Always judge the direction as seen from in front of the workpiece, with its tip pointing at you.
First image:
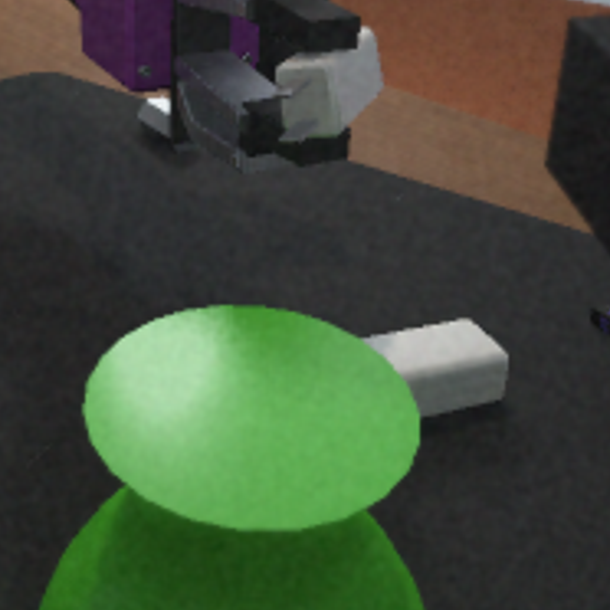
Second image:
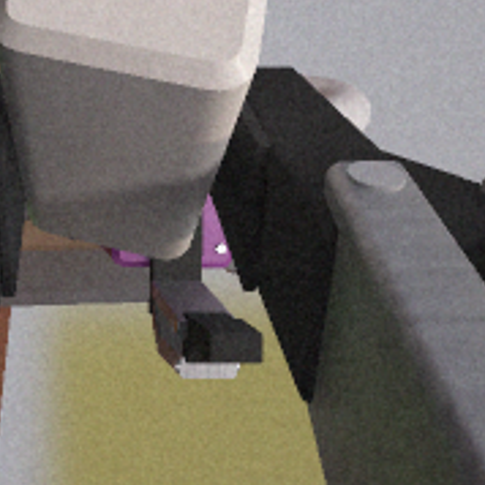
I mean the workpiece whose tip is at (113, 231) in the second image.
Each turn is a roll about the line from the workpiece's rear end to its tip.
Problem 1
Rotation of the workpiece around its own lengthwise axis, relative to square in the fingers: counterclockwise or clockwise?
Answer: counterclockwise
